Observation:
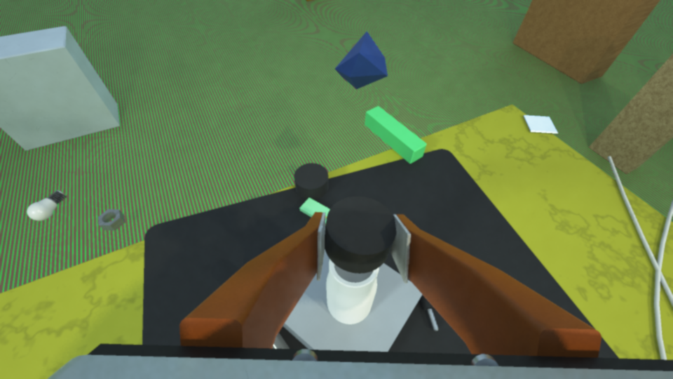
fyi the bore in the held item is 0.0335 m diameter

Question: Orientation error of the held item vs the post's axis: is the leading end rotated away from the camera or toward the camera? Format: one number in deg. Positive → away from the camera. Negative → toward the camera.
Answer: -5
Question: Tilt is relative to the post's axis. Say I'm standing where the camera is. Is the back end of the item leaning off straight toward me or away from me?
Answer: Away
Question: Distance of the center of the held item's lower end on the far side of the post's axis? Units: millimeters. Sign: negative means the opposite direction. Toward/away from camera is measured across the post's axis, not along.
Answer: 1
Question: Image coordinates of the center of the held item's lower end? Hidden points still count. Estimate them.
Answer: (356, 243)
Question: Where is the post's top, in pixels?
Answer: (354, 262)
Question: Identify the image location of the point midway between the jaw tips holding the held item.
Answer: (358, 232)
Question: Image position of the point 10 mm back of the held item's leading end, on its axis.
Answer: (359, 233)
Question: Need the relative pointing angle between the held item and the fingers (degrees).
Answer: 51
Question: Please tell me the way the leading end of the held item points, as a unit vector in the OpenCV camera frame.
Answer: [-0.10, 0.67, 0.73]
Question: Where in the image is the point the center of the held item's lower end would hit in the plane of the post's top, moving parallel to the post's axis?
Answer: (354, 261)
